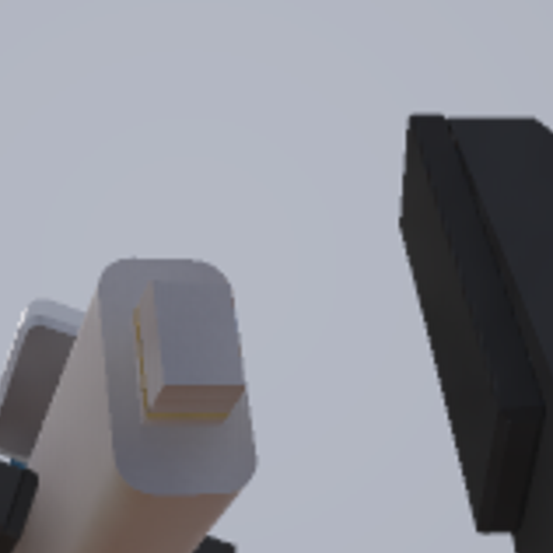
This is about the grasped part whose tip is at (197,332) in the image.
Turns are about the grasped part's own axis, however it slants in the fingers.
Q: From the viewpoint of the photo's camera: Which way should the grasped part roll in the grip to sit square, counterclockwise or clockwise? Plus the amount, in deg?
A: Clockwise, 21°
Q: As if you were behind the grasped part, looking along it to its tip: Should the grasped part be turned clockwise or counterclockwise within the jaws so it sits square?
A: Counterclockwise
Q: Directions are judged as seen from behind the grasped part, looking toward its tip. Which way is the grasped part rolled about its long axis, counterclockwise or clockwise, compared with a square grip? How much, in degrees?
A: Clockwise, 21°
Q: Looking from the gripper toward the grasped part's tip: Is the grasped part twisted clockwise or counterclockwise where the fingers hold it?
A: Clockwise
